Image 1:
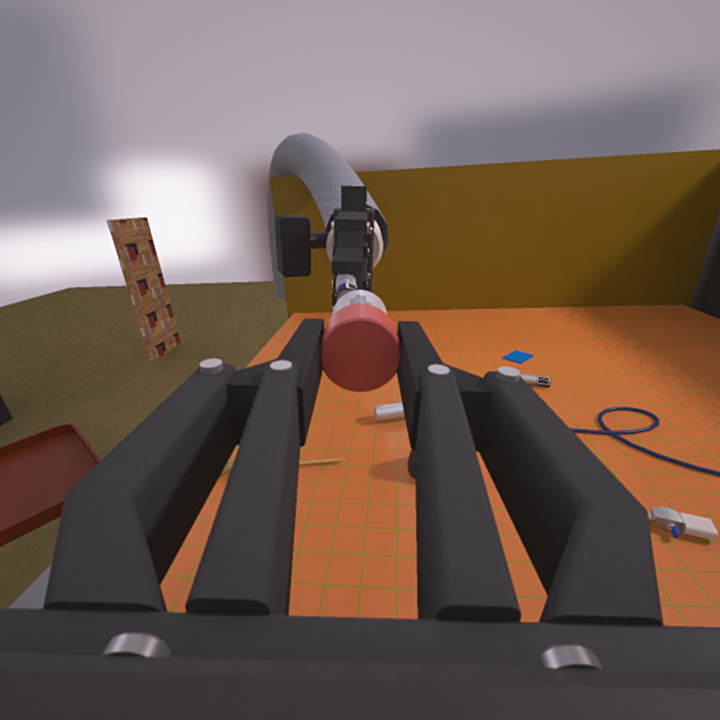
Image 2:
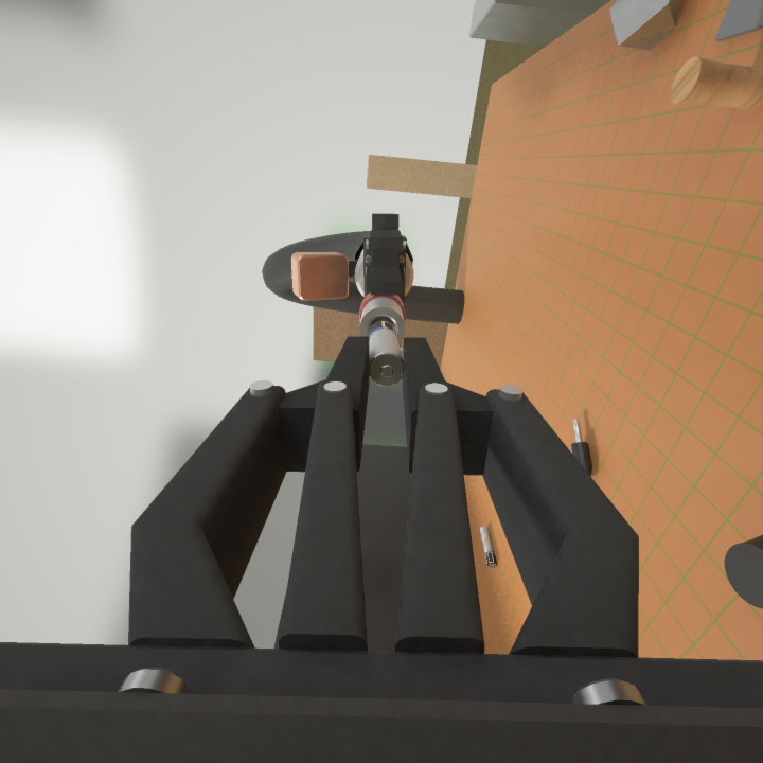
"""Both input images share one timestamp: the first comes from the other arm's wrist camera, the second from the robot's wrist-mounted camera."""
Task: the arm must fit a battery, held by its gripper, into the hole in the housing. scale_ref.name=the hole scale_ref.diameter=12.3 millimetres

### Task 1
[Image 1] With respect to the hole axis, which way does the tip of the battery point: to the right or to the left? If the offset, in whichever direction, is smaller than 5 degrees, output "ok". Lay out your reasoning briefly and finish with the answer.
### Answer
Tip at (347, 300)
30 mm back along its center line: (346, 285)
If it were straight, that would be at (348, 284)
The difference has a component of 2.5 px to the left
At about 1.93 px/mm, that's 2.5 / 1.93 = 1.3 mm
Its back end leans asin(1.3 / 30) = 2° that way, so its tip points to the right
Answer: ok

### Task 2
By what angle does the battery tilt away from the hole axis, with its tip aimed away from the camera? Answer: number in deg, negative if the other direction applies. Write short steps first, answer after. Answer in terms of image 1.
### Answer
Tip at (347, 300)
30 mm back along its center line: (346, 285)
If it were straight, that would be at (348, 284)
The difference has a component of 1.5 px further from the camera
At about 1.92 px/mm, that's 1.5 / 1.92 = 0.8 mm
Its back end leans asin(0.8 / 30) = 2° that way, so its tip points nearer to the camera
Answer: -2
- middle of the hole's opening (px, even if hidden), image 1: (359, 316)
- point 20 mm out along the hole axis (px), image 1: (359, 302)
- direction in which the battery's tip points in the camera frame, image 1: [0.05, 0.39, -0.92]
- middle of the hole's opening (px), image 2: (382, 329)
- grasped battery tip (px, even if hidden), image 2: (382, 333)
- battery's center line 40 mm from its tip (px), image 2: (386, 365)
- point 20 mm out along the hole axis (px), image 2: (382, 343)
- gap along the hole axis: 23.9 mm
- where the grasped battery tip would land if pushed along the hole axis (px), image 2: (382, 318)
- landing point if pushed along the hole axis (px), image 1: (346, 316)
